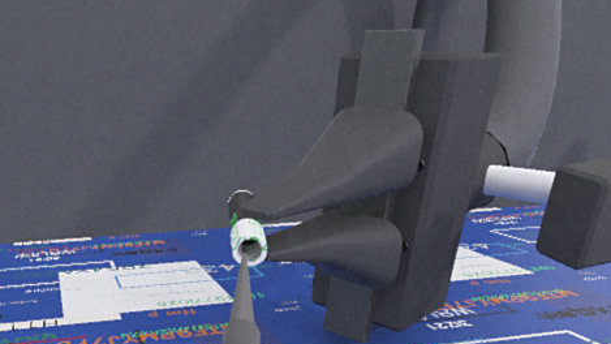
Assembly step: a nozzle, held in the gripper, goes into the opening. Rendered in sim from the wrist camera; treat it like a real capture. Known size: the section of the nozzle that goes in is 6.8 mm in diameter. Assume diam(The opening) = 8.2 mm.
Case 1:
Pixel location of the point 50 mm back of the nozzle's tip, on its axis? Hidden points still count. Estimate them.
(241, 324)
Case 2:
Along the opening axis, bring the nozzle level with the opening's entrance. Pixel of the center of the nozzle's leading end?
(243, 249)
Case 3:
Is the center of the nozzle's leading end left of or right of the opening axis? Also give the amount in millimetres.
Left, 2 mm
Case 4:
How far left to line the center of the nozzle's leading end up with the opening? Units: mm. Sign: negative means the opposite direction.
-2
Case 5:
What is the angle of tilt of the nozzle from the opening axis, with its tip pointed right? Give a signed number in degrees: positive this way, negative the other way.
3.3
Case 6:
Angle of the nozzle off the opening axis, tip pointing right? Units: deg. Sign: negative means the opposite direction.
3.3
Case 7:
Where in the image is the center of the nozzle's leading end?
(244, 254)
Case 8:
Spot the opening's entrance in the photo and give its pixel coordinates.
(249, 250)
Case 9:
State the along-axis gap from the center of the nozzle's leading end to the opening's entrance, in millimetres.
5 mm
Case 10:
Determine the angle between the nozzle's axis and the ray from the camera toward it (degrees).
20.0°
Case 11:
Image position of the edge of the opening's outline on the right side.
(262, 248)
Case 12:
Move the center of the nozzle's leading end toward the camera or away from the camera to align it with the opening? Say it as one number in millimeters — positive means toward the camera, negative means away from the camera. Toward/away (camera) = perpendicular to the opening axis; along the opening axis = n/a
-1
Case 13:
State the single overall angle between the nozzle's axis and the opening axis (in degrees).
3.3°
